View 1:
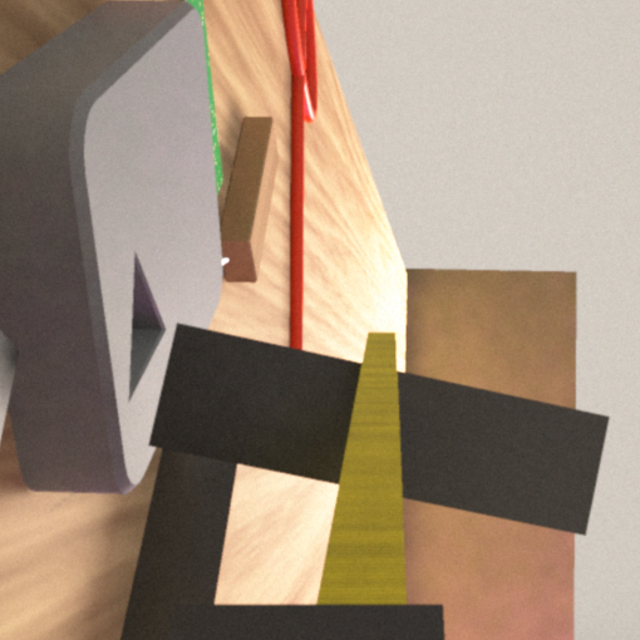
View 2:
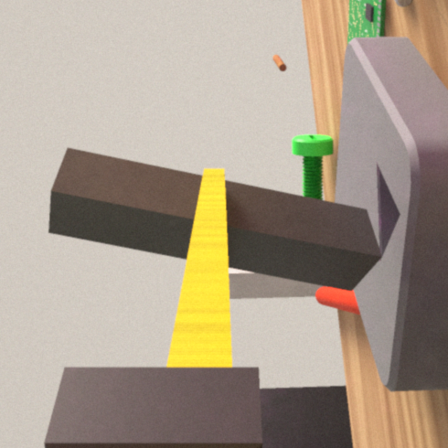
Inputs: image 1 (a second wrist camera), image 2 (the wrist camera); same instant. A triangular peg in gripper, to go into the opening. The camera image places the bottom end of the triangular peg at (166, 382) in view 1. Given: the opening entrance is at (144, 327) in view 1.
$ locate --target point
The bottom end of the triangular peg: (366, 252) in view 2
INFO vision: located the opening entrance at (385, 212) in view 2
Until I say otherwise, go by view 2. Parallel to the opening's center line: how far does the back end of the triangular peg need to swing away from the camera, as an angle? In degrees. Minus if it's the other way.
6
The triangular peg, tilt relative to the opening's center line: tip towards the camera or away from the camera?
Away
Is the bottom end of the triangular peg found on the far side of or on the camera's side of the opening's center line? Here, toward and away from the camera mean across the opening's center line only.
Camera's side
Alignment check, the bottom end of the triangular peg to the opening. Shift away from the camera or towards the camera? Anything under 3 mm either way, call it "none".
Away
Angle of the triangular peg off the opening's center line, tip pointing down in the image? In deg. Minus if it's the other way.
12
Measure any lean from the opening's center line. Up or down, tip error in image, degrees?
Down 12°
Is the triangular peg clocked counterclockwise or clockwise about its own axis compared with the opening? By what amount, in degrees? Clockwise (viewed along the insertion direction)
0°
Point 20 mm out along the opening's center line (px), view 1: (258, 329)
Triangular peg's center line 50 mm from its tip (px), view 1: (469, 446)
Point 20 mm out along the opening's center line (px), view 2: (304, 214)
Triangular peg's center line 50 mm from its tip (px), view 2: (148, 208)
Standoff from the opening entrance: 8.2 mm
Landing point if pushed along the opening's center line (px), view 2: (402, 251)
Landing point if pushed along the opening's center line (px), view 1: (115, 381)
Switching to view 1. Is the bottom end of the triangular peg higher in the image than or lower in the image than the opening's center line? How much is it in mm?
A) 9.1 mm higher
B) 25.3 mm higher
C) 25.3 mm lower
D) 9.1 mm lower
D
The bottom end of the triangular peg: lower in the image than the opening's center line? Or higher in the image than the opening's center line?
Lower
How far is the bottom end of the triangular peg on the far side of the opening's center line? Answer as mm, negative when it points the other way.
-14.8
